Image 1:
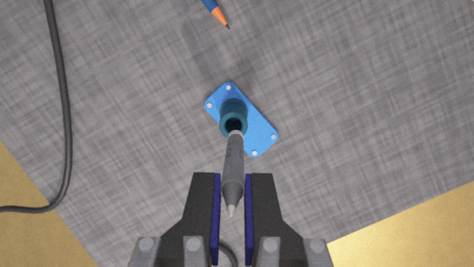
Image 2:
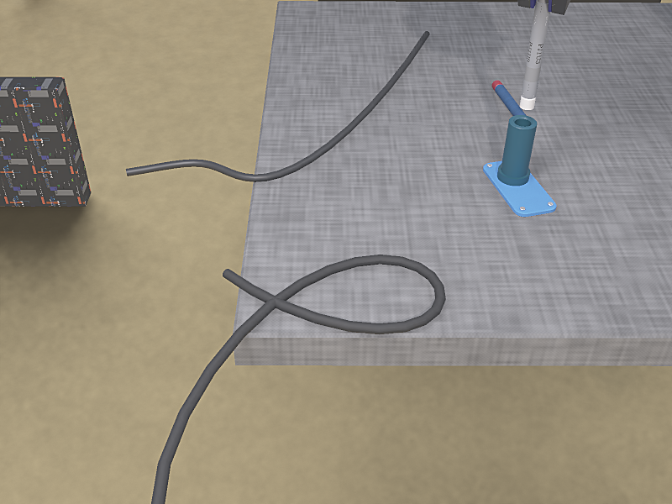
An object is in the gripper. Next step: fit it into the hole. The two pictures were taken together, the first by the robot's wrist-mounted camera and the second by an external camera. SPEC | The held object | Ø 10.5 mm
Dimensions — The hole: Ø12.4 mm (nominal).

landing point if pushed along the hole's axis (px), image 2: [523, 124]
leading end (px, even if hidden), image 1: [235, 137]
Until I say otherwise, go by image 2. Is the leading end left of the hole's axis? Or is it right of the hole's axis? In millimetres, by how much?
0.8 mm right
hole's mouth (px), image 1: [233, 125]
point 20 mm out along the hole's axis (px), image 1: [233, 133]
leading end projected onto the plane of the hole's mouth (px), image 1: [235, 131]
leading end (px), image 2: [526, 107]
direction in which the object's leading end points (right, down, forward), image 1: [0.01, -0.27, 0.96]
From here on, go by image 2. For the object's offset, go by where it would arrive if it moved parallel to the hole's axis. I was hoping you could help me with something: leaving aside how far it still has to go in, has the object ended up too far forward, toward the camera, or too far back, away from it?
forward
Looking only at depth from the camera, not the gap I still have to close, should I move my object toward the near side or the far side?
Toward the far side.
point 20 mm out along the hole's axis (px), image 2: [527, 97]
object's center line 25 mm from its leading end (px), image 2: [531, 76]
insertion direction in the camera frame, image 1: [-0.01, -0.27, 0.96]
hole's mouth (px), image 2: [523, 121]
